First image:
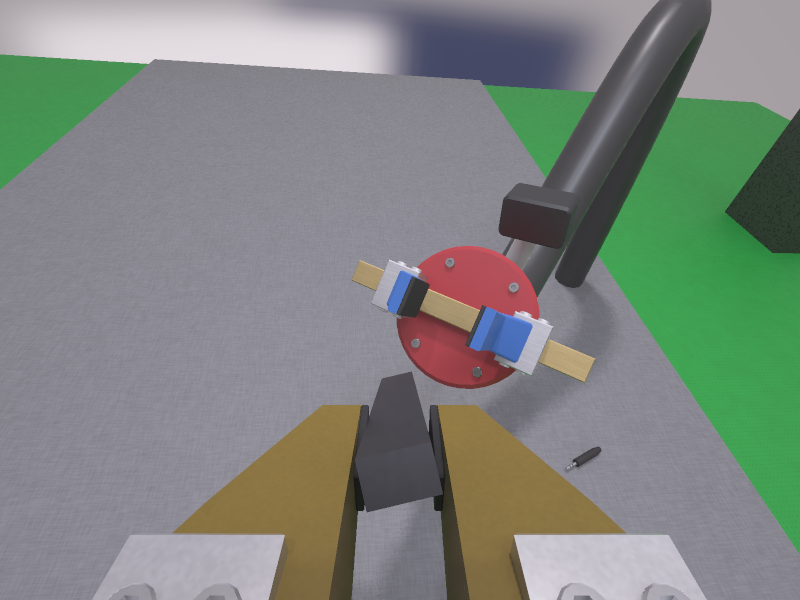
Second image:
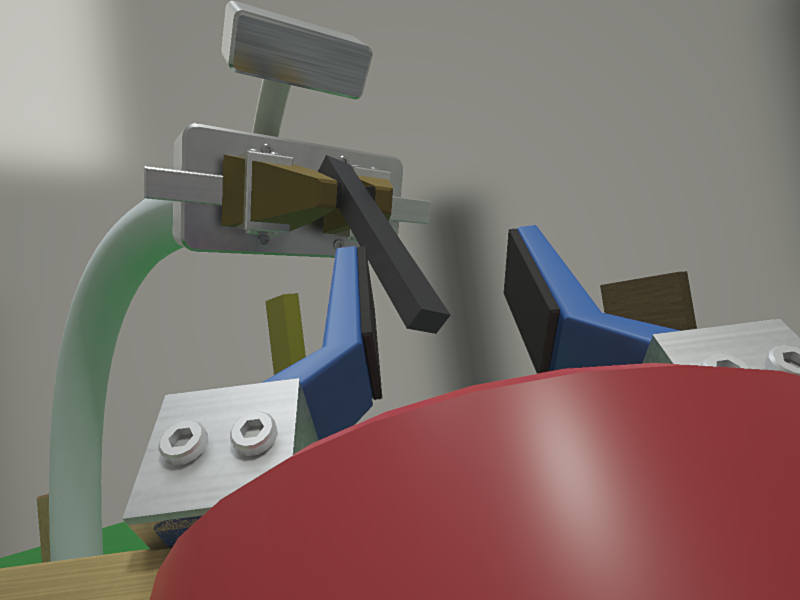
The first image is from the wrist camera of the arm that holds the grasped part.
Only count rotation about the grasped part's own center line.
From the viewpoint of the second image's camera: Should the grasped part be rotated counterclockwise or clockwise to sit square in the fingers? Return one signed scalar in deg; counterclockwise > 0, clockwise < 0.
13

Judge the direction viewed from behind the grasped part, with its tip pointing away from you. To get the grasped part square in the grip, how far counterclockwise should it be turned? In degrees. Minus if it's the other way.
-13

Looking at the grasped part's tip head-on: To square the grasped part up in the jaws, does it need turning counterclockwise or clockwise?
Counterclockwise
